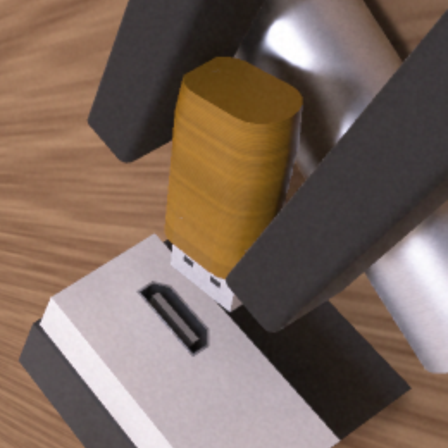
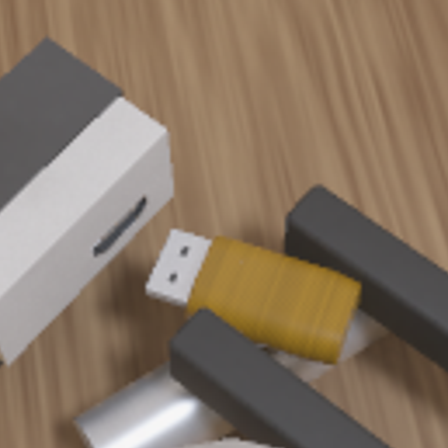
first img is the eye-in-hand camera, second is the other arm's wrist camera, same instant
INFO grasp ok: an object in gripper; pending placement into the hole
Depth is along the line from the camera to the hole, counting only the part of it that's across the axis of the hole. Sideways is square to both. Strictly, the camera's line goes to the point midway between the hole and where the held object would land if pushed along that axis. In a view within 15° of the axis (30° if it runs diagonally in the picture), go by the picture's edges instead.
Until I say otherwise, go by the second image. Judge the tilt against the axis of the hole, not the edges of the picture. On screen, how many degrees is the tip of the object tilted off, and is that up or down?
19°, down

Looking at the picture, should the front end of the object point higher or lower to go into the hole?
higher

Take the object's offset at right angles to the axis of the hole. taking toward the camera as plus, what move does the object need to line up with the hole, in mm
+3.0 mm

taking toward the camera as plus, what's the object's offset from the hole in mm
-3.0 mm

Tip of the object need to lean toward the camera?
No

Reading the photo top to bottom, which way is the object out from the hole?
Toward the bottom

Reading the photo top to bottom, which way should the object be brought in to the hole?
Toward the top
